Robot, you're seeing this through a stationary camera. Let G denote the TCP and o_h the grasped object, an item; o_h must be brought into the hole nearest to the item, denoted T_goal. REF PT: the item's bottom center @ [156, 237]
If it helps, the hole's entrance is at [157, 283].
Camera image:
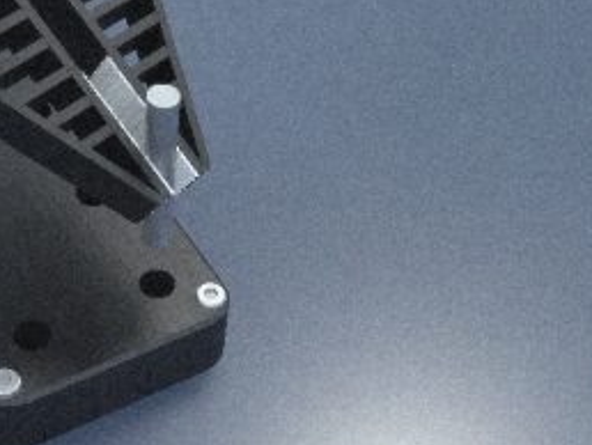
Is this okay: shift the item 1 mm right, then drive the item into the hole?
Yes. It's already straight, so go ahead.
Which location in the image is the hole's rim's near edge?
[156, 298]
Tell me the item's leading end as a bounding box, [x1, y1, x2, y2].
[141, 226, 171, 248]
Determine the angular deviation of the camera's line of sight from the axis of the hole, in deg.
39
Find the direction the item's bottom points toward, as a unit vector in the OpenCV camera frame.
[-0.11, 0.61, 0.79]
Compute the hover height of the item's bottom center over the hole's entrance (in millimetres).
15
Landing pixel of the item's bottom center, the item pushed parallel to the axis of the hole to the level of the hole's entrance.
[154, 281]
